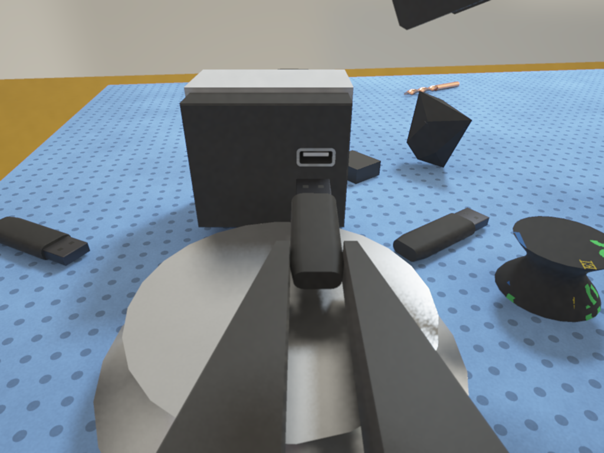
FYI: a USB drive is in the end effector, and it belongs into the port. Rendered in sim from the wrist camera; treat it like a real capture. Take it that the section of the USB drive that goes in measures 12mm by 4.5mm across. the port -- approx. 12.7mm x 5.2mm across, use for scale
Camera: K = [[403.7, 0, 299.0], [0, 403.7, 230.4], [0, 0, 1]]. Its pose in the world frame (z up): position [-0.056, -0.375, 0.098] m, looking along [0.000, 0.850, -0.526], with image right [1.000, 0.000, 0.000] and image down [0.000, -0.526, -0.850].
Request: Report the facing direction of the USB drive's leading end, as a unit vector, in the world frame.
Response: [0.00, 1.00, 0.09]
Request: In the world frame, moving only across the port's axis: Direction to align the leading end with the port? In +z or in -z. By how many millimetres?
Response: +z, 5 mm
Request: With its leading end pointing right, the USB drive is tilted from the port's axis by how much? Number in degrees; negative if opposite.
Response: 1
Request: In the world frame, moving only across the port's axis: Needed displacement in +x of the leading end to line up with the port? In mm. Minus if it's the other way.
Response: 2
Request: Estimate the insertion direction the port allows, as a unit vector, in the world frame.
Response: [0.00, 1.00, 0.00]
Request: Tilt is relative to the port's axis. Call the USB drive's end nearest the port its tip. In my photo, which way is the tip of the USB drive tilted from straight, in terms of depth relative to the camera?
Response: Toward the camera
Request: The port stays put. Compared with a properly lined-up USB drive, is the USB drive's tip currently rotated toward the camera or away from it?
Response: The tip is rotated 5° toward the camera.
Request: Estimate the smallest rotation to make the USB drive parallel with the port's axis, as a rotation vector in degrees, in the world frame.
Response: [-5, 0, 0]
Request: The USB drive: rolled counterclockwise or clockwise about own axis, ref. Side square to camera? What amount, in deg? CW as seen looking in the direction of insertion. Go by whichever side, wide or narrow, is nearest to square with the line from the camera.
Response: Clockwise, 4 degrees
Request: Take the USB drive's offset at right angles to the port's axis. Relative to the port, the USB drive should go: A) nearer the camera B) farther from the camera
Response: A
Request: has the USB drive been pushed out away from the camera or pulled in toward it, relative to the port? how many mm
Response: pushed out away from the camera, 4 mm
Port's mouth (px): (315, 157)
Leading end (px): (312, 183)
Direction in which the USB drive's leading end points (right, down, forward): [0.00, -0.60, 0.80]
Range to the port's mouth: 15.8 cm
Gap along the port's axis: 14 mm
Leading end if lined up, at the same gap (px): (317, 172)
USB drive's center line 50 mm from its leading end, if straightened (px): (318, 267)
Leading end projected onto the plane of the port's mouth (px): (311, 168)
